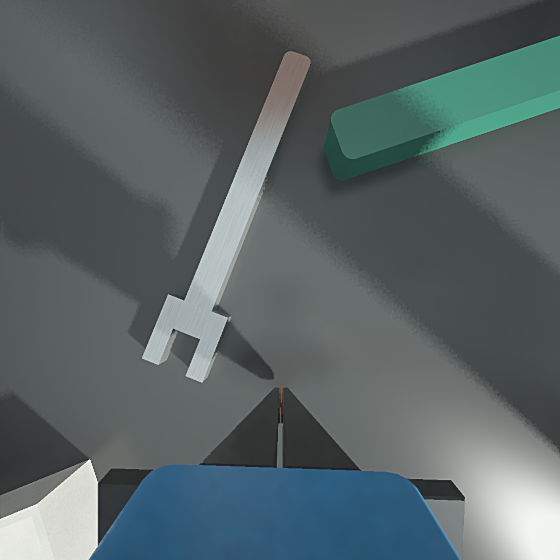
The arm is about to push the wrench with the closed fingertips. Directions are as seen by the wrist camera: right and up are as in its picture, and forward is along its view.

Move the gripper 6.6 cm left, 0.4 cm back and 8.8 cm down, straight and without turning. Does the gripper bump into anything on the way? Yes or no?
No

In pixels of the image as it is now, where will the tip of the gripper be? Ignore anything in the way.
(160, 555)
